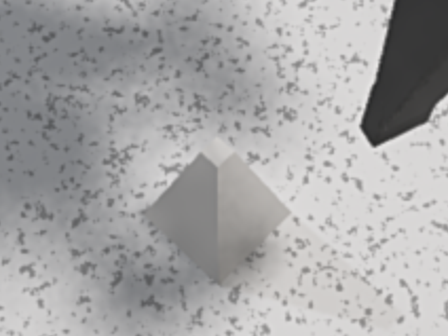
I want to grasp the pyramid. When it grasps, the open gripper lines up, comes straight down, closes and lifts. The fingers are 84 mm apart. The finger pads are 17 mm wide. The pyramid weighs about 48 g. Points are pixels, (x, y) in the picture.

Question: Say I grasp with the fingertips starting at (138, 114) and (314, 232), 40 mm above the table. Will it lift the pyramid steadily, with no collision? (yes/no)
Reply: yes
